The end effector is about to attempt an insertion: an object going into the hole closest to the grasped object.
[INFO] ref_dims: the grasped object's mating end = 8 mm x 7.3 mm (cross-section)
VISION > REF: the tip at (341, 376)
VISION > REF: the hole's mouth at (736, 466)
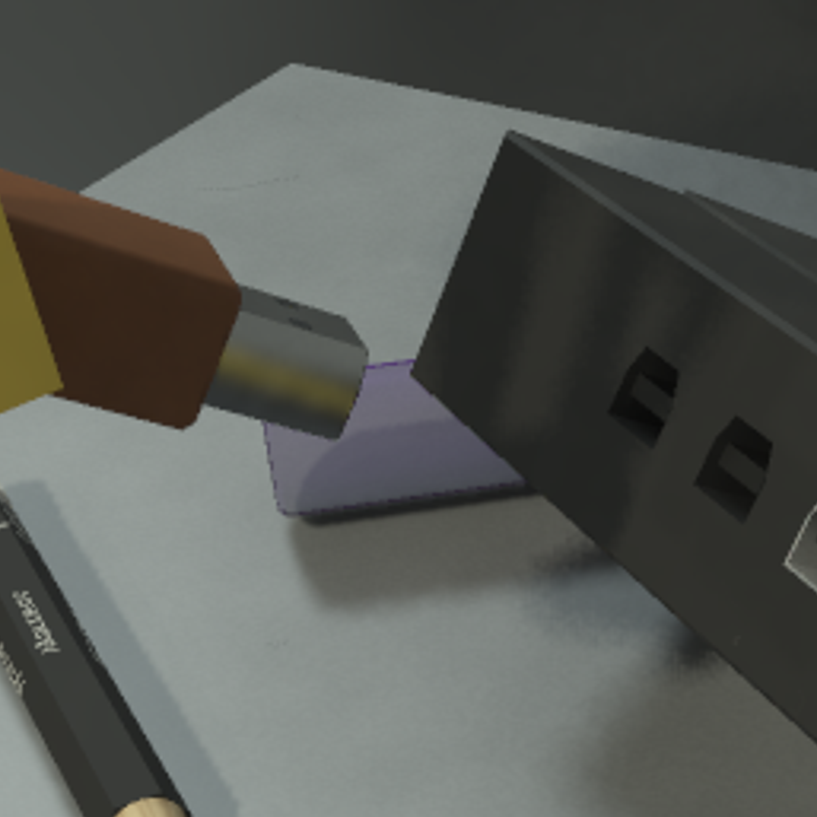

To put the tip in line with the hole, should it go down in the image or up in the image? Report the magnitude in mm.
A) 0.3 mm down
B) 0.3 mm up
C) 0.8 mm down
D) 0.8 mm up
D
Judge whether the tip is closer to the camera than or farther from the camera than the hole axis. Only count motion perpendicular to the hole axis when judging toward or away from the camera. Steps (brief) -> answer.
Tip at (341, 376), hole at (736, 466)
Gap along the axis ≈ 42.0 mm
Pushed straight in, it lands at (726, 473)
Its miss has a component of 7.7 px farther from the camera
Scale that way ≈ 7.45 px/mm
Offset = 7.7 / 7.45 = 1.0 mm
So: farther
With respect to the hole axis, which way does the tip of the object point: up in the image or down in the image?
down
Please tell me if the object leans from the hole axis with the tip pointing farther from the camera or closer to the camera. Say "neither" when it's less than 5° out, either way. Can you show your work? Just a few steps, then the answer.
If it were straight, the object would be seen about 58° from end-on
It's seen about 65° from end-on
Its rear end leans 65 - 58 = 7° farther from the camera, so its tip points closer to the camera
So: closer
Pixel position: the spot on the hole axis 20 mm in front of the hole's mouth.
(568, 423)
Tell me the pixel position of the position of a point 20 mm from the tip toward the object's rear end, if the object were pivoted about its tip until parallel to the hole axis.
(107, 317)
